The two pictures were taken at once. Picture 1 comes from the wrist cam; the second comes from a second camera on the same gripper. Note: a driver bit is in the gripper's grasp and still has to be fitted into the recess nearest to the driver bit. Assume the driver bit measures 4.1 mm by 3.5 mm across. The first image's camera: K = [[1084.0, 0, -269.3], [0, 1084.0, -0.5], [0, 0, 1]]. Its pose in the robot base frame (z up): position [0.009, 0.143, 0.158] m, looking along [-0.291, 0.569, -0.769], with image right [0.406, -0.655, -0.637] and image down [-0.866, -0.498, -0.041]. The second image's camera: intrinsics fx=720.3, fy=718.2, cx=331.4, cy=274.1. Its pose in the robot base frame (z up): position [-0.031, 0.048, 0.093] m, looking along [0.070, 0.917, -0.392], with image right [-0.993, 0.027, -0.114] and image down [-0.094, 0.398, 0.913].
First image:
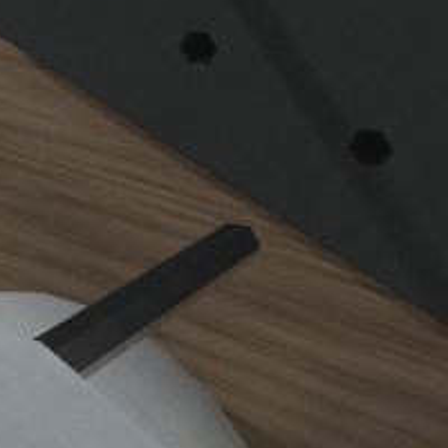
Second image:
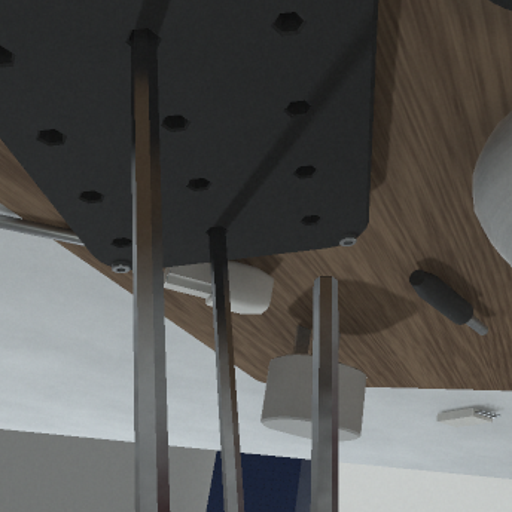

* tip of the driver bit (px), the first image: (239, 242)
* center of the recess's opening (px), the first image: (368, 148)
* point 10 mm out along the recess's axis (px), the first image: (339, 172)
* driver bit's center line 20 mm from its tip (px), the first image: (157, 296)
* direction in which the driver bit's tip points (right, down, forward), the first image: [0.68, -0.06, 0.73]
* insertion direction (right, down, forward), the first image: [0.71, -0.16, 0.68]
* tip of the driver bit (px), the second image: (325, 279)
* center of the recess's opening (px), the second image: (298, 109)
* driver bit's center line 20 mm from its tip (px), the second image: (325, 396)
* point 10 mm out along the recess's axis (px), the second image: (304, 155)
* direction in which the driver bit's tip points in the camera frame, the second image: [0.00, -0.92, 0.40]
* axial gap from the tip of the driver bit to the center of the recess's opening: 3.4 cm
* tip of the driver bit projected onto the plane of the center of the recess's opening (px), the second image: (304, 112)
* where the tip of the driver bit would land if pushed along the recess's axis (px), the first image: (354, 151)
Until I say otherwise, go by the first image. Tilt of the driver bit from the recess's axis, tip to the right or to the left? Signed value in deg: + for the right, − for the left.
-2
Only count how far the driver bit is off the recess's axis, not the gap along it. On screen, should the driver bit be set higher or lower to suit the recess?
higher
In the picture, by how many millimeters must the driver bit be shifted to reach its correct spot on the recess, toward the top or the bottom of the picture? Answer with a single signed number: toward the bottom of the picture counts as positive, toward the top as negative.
-1 mm
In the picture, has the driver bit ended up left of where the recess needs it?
Yes
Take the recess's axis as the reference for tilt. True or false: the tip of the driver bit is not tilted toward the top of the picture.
True
